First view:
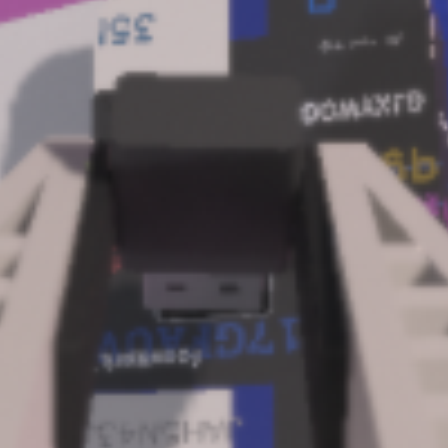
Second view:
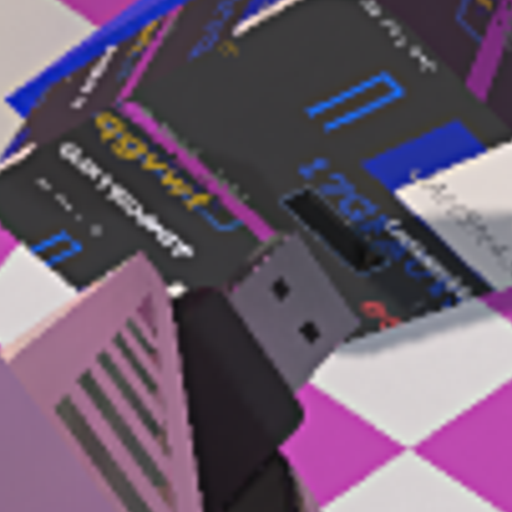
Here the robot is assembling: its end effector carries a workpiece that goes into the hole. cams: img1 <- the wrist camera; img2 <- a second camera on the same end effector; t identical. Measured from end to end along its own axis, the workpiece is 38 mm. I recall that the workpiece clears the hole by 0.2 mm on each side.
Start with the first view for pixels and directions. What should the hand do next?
Swing the workpiece's back end 15° to the left and 8° toward the bottom of the picture, pivoting on its tip. Shift the workpiece 0.8 mm to the left and 1.7 mm toward the top of the picture. Then push it straight in.
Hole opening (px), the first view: (213, 295)
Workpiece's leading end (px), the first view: (203, 291)
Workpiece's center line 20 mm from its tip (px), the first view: (205, 205)
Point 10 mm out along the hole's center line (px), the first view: (189, 270)
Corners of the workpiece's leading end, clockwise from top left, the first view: (145, 270), (261, 273), (261, 311), (143, 308)
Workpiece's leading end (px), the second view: (315, 279)
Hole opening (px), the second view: (335, 231)
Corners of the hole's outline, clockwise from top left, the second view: (280, 201), (310, 187), (389, 262), (358, 273)
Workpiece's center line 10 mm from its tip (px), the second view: (255, 341)
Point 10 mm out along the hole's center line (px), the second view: (303, 305)
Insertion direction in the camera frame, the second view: [0.34, -0.65, 0.68]
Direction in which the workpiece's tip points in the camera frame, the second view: [0.59, -0.50, 0.64]
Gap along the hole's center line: 7.8 mm
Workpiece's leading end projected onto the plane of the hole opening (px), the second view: (340, 222)
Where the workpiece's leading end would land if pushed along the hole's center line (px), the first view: (221, 309)
